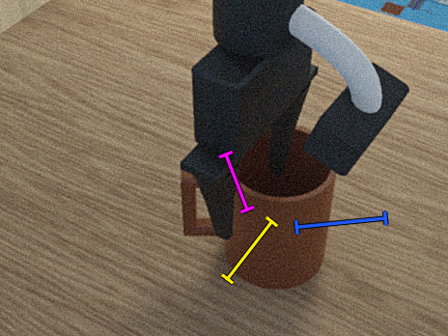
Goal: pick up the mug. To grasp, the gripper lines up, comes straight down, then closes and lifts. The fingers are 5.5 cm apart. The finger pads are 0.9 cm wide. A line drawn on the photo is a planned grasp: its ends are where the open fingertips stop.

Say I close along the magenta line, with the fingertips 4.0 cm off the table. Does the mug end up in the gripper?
Yes.
